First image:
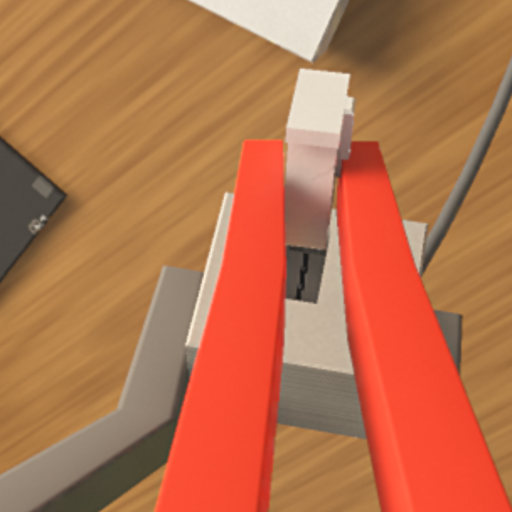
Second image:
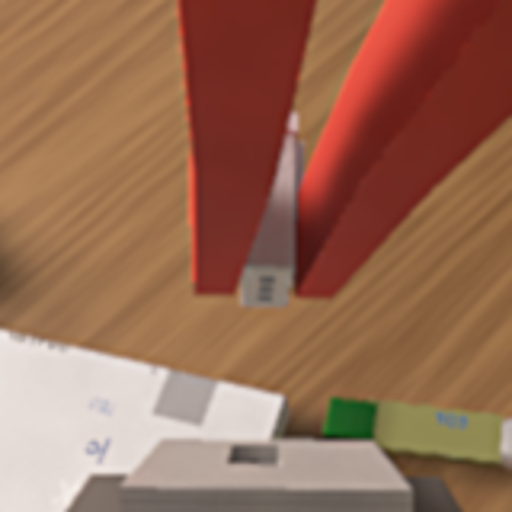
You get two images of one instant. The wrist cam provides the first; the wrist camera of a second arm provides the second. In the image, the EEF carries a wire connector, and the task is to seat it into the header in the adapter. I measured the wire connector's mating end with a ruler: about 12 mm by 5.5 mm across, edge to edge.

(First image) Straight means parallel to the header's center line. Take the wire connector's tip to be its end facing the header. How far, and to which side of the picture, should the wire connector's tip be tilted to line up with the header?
2° to the right
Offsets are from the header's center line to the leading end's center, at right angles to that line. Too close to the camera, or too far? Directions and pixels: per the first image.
Too close.
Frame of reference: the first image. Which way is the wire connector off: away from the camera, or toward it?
toward
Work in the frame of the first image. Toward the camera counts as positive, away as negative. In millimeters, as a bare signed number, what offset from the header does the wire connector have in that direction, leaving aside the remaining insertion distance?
6.3
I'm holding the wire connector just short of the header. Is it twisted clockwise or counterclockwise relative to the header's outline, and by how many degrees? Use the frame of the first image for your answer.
Counterclockwise, 3 degrees.
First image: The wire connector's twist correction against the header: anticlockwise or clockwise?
The twist correction is clockwise.
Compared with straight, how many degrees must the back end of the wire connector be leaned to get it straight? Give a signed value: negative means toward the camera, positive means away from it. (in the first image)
-19°
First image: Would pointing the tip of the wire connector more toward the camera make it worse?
Yes
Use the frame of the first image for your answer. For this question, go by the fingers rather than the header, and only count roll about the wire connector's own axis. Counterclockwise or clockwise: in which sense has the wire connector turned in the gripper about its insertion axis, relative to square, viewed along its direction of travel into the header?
Clockwise
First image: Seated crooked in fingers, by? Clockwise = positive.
+8°
